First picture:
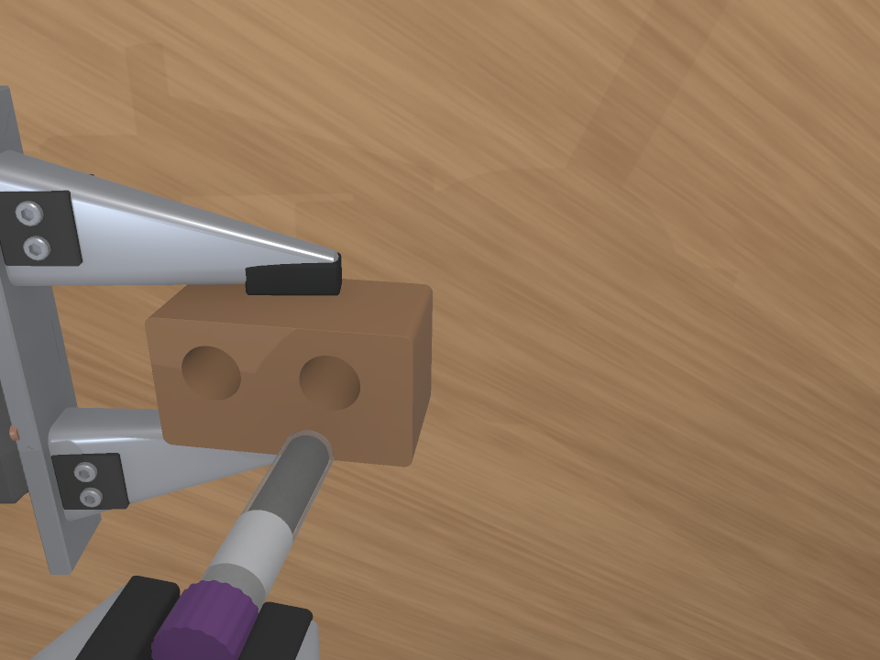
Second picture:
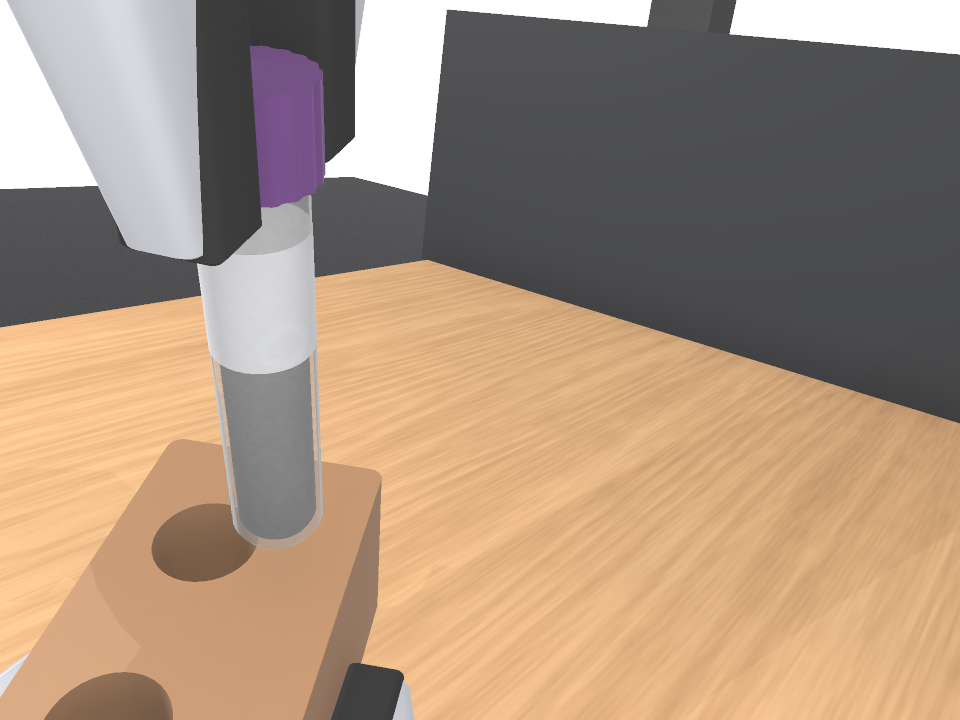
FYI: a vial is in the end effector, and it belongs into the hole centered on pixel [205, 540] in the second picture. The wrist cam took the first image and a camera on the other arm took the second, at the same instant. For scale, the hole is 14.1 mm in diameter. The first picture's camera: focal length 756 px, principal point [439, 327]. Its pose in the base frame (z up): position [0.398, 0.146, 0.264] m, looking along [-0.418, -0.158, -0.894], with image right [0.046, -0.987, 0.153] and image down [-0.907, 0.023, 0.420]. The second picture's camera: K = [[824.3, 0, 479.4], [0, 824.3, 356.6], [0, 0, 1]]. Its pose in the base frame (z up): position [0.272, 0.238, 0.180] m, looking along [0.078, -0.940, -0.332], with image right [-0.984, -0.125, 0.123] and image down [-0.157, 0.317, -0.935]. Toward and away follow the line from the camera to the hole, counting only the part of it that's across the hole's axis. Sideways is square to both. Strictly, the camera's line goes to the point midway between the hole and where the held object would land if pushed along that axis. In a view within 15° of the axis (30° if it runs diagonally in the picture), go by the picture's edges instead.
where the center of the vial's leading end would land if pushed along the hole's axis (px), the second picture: [282, 567]
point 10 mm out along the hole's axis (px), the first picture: [317, 406]
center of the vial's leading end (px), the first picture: [310, 449]
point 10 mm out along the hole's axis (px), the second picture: [198, 488]
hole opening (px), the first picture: [329, 383]
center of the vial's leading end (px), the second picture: [278, 517]

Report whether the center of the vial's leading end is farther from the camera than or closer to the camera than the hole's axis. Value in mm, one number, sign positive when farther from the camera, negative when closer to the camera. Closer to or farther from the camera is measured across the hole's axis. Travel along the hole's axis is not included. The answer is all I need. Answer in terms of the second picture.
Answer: -7
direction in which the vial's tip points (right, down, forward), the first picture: [0.16, -0.42, 0.90]
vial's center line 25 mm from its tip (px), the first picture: [269, 523]
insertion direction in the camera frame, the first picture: [0.13, -0.42, 0.90]

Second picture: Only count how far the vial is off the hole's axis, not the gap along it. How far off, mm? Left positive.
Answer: -10 mm

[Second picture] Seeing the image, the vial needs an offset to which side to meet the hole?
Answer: The left

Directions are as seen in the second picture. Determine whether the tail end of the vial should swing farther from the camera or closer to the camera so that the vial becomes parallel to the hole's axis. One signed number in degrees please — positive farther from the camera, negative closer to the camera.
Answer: 1.3
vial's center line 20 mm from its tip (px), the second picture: [268, 398]
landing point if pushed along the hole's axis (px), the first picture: [322, 426]
